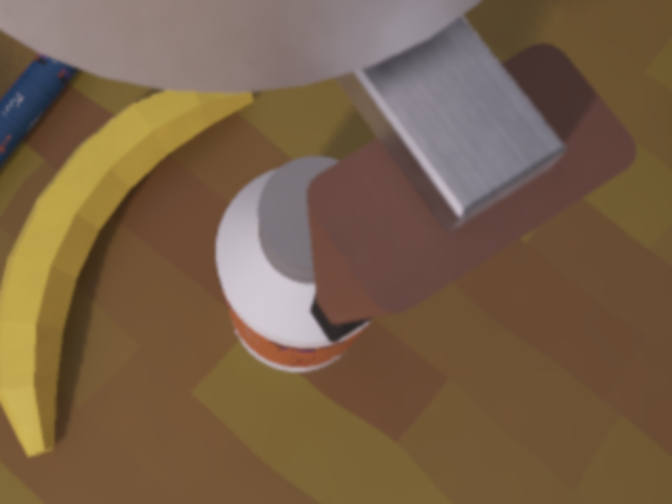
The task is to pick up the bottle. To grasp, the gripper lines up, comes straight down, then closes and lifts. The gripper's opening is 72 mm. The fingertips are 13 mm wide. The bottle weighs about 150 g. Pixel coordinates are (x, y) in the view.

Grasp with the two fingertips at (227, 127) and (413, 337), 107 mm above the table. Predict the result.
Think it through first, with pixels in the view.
Way in: clear.
The fingers overlap it by 12 mm from their tips.
Width at the pads: 27 mm
Once gripped, the pads press on it head-on.
Weight: about 150 g
Center of mass: (303, 276), 1 mm horizontally from the middle of where it's gripped
The pads can hold that.
Answer: It's held firmly, and lifts cleanly.
